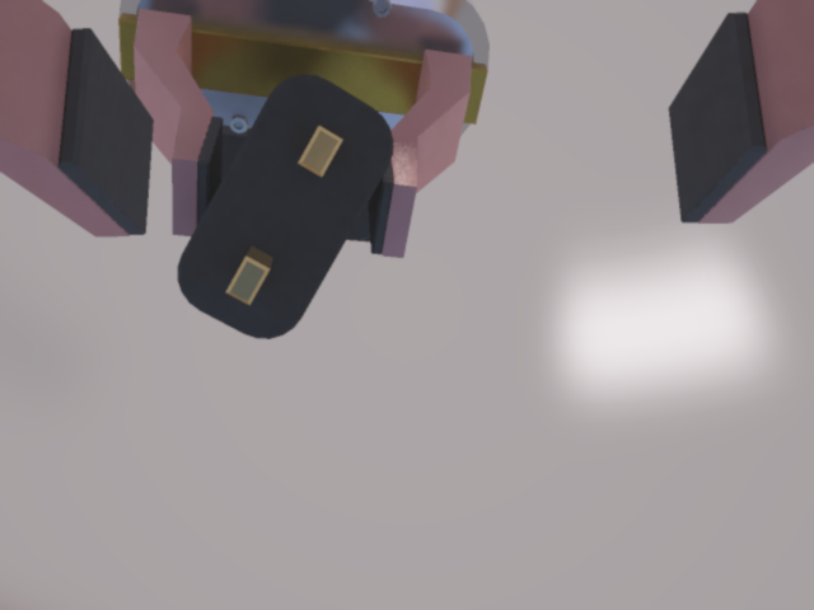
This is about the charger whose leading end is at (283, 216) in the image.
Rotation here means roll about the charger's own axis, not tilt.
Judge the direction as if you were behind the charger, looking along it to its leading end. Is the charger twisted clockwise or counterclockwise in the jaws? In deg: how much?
Counterclockwise, 24°
